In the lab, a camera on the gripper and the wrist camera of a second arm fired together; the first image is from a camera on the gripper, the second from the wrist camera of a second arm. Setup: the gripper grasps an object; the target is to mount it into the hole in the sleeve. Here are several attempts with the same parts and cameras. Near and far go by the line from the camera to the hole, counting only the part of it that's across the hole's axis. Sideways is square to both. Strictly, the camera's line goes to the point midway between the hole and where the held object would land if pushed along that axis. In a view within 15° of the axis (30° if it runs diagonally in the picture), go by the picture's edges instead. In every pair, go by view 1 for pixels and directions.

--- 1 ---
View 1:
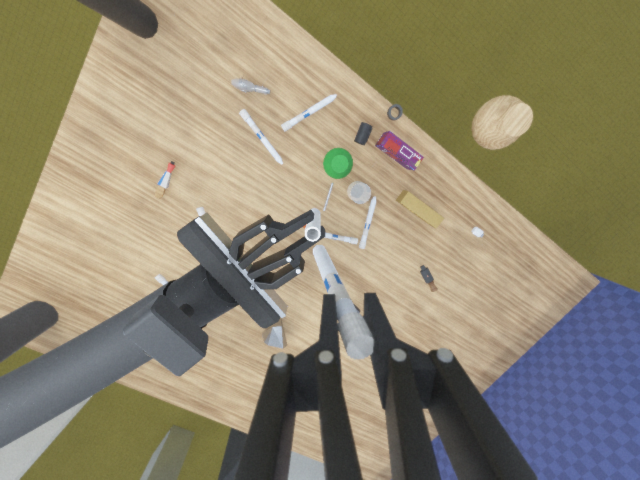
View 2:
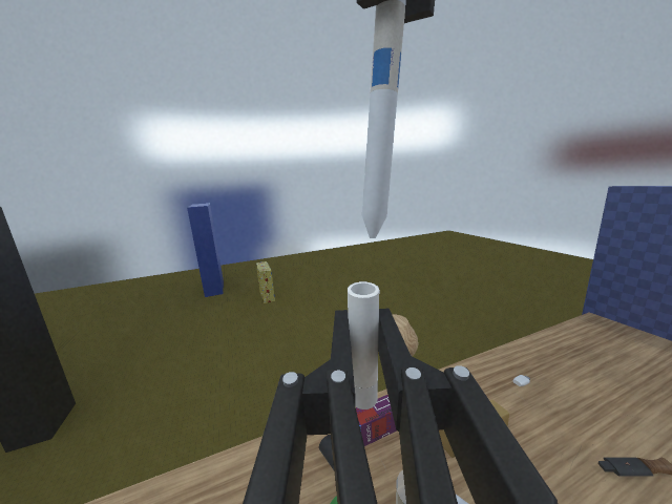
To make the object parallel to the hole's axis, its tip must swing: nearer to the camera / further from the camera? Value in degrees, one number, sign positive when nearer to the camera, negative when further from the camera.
1
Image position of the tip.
(317, 246)

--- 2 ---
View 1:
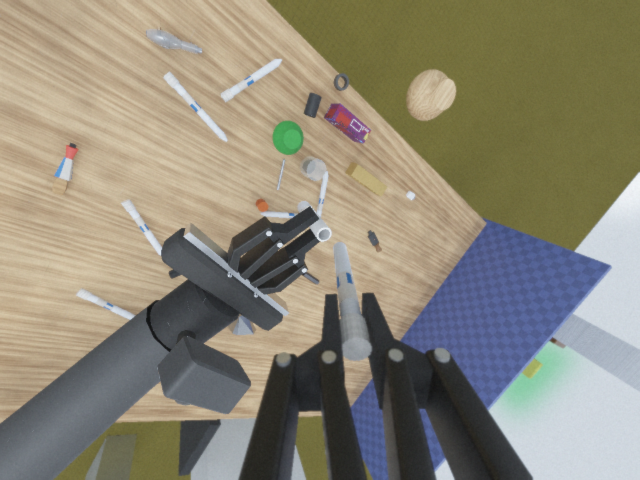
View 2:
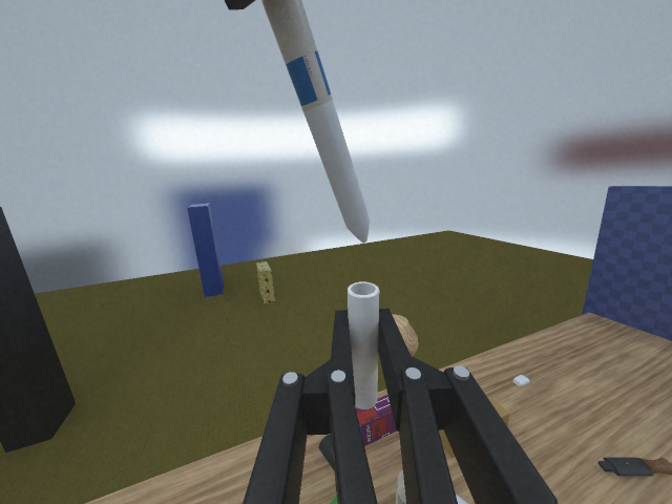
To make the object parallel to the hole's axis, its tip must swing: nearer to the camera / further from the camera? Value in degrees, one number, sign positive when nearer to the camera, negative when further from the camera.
18
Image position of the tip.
(338, 243)

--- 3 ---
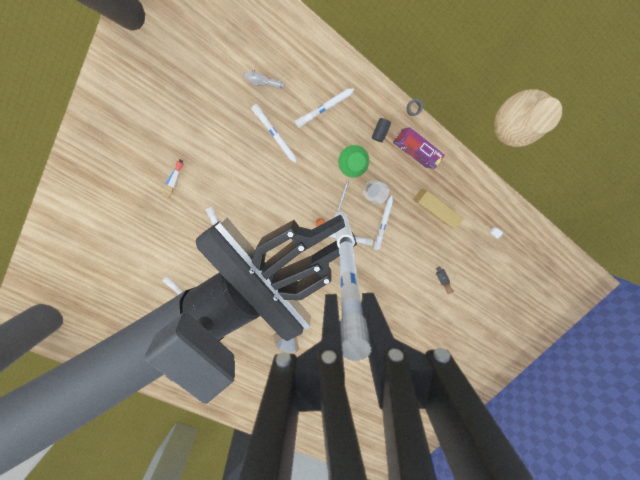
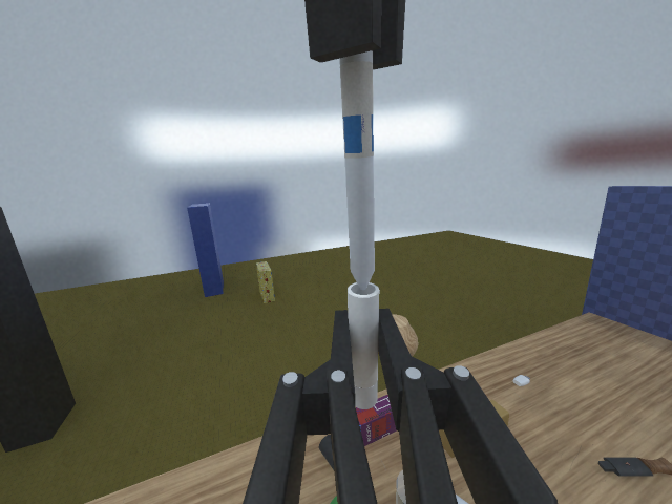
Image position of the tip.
(345, 242)

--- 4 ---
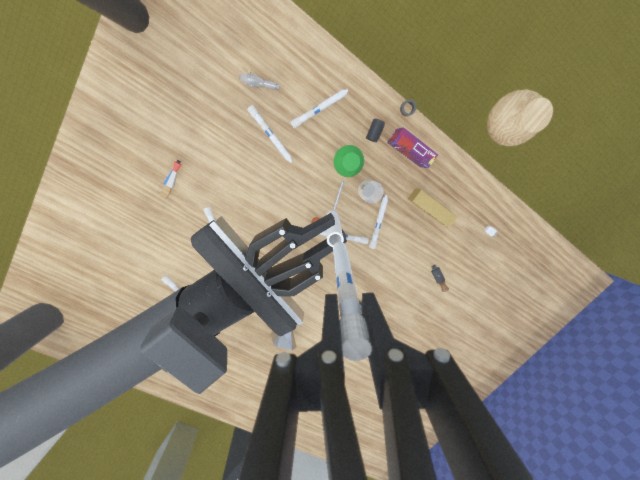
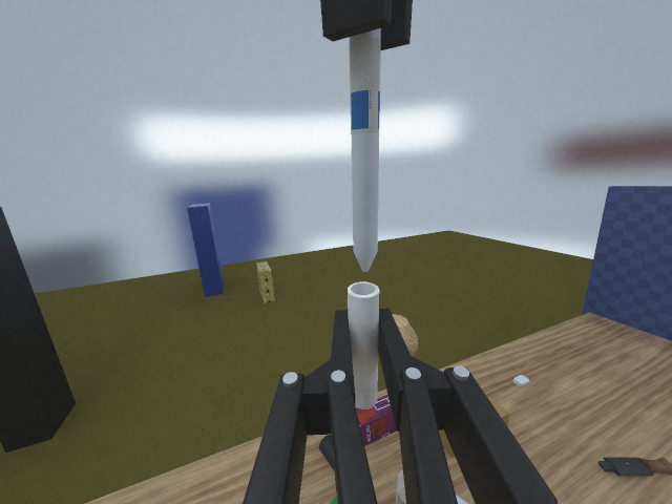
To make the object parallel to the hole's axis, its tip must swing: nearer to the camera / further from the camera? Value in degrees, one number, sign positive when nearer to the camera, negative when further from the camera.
0
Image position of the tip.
(338, 243)
